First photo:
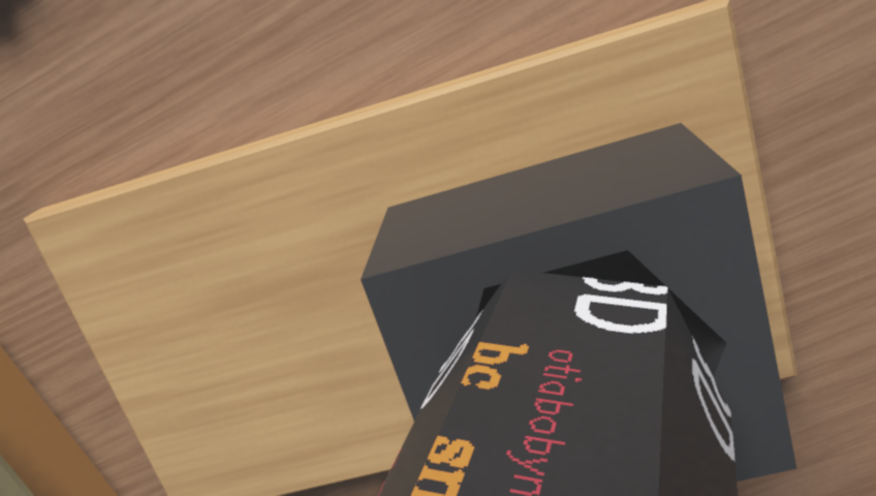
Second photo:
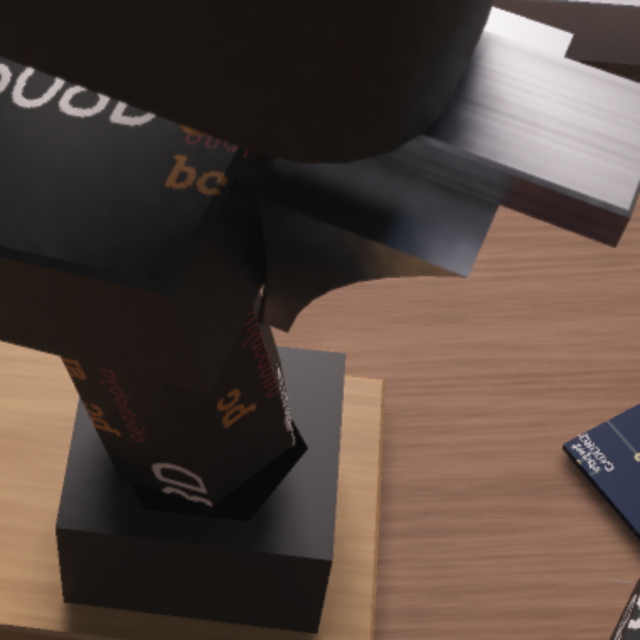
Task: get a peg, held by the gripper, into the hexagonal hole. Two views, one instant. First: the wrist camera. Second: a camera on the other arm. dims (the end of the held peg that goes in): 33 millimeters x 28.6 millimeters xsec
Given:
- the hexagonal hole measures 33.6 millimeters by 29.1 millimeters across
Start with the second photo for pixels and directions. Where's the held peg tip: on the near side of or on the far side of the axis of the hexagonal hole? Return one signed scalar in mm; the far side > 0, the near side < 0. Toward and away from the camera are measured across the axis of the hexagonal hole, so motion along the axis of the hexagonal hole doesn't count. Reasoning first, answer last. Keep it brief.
The second photo: tip at (201, 419), hexagonal hole at (205, 437)
The first photo: tip at (579, 388), hexagonal hole at (585, 377)
Let g be the gap along the axis, d the offset away from the second photo's camera, and s the offset to the right in the second photo
s ≈ -0.9 mm
In the second photo it looks 2.9 mm out along the axis: 0.52 g + 0.86 d = 2.9
In the first photo it looks 1.1 mm out along the axis: 0.51 g - 0.85 d - 0.09 s = 1.1
Solving: g = 3.8 mm, d = 1.1 mm
Answer: 1.1
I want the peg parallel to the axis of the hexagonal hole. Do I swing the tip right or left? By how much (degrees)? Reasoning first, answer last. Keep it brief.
Tip at (201, 419)
50 mm back along its center line: (125, 223)
If it were straight, that would be at (210, 224)
The difference has a component of 85.1 px left
At about 7.31 px/mm, that's 85.1 / 7.31 = 11.6 mm
Its tail end leans asin(11.6 / 50) = 13° that way, so its tip points right
Answer: 13° left
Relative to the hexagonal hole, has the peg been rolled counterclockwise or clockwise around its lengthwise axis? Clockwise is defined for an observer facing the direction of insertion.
Clockwise
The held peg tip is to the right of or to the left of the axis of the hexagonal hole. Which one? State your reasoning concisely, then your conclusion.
Tip at (201, 419), hexagonal hole at (205, 437)
Gap along the axis ≈ 3.8 mm
Pushed straight in, it lands at (200, 431)
Its miss has a component of 5.5 px left
Scale that way ≈ 6.1 px/mm
Offset = 5.5 / 6.1 = 0.9 mm
Answer: Left
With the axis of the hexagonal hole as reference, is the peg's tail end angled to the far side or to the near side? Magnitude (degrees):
1° to the far side
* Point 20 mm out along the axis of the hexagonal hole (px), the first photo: (610, 483)
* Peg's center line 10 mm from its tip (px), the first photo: (567, 443)
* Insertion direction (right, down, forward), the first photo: [0.06, -0.35, 0.93]
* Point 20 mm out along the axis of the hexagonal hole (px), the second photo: (209, 369)
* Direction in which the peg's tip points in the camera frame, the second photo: [0.26, 0.60, 0.76]
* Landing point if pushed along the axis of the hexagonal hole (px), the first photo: (575, 371)
